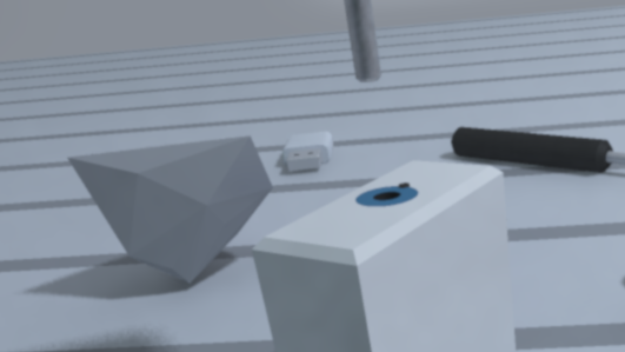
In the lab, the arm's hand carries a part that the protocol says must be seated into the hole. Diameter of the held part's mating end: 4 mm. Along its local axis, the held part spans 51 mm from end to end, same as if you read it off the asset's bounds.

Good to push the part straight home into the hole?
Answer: Yes. It's lined up and straight, so slide it straight in.
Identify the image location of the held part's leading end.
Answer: (369,80)
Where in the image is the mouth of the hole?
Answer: (387,196)
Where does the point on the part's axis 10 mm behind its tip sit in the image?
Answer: (359,11)
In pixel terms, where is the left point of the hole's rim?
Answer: (372,198)
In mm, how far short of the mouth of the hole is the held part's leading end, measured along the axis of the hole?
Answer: 18.7 mm
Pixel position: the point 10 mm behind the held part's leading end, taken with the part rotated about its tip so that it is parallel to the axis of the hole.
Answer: (359,11)
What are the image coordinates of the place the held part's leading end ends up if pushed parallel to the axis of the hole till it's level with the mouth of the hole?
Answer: (385,196)
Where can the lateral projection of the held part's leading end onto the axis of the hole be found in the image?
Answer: (370,80)
